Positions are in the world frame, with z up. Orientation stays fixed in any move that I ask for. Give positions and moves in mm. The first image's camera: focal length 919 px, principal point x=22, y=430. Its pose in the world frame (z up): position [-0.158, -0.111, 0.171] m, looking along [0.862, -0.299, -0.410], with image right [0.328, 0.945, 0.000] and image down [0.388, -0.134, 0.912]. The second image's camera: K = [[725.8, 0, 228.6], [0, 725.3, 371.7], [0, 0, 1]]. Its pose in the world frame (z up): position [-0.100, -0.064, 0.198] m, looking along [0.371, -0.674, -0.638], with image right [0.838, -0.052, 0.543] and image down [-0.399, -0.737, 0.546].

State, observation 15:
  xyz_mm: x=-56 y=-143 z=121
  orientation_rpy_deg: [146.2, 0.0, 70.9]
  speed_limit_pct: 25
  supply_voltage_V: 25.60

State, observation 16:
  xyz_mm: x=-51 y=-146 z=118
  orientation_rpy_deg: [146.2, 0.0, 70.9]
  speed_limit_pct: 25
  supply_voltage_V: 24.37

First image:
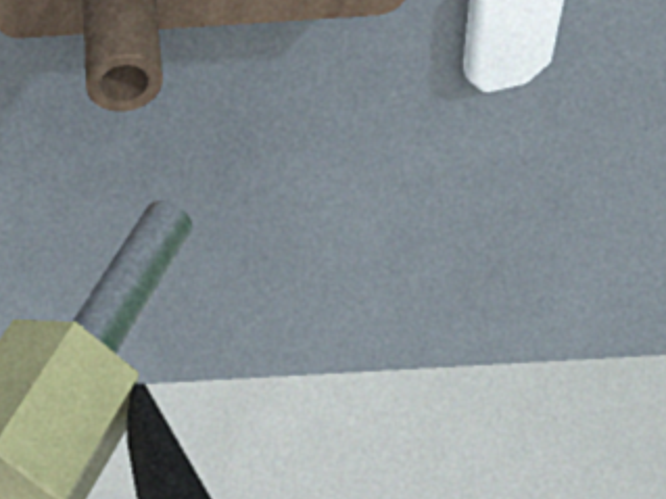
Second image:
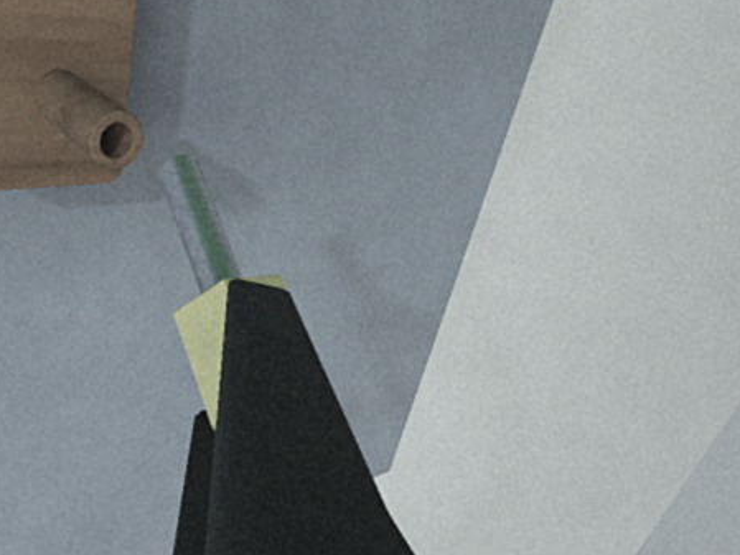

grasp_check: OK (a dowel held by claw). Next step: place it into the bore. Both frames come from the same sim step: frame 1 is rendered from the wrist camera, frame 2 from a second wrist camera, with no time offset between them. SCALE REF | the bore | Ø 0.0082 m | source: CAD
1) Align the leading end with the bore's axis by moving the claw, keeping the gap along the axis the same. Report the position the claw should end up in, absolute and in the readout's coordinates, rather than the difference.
x=-50 y=-152 z=118
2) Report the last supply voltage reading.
24.37 V
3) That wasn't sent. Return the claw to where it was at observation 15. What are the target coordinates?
x=-56 y=-143 z=121
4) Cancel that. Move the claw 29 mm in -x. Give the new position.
x=-80 y=-146 z=118
